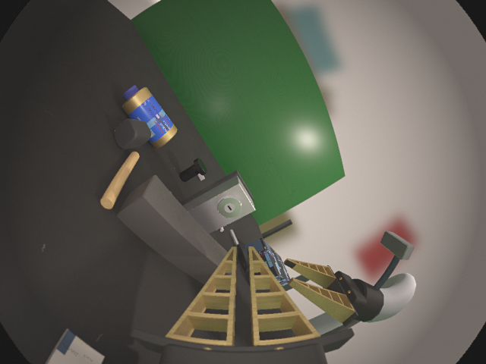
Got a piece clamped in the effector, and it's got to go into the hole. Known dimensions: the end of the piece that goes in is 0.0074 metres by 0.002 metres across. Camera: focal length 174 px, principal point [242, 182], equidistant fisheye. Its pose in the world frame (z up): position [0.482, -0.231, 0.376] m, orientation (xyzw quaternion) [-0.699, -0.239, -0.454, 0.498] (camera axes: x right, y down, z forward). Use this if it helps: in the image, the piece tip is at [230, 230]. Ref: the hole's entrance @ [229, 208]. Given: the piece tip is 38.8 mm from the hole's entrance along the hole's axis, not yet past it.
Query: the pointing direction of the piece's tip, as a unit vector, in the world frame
[-0.31, 0.94, -0.12]

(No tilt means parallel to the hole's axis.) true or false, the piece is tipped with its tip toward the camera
true

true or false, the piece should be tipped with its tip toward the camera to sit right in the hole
false

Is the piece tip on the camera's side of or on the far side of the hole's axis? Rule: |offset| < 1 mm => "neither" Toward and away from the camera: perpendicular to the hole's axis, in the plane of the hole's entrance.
Far side

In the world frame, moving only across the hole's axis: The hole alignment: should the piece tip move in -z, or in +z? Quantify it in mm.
+z, 2.7 mm

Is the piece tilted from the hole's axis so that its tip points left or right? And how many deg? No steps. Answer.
Left, 14.1 degrees

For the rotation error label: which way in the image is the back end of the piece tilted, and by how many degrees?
Right, 14.1°

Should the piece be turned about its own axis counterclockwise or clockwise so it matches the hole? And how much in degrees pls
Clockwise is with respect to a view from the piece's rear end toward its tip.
Unclear from this view: probably between 21.0 degrees counterclockwise and 67.0 degrees counterclockwise. A closer look or another angle would help.

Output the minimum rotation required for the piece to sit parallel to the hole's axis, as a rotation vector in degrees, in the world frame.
[7, 0, -18]

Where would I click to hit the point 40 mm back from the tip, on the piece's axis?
[244, 261]

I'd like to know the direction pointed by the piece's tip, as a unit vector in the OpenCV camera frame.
[-0.36, -0.56, 0.75]

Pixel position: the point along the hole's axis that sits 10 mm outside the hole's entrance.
[230, 212]

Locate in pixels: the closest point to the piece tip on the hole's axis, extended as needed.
[231, 227]

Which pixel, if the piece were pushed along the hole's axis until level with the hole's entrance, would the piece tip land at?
[228, 210]
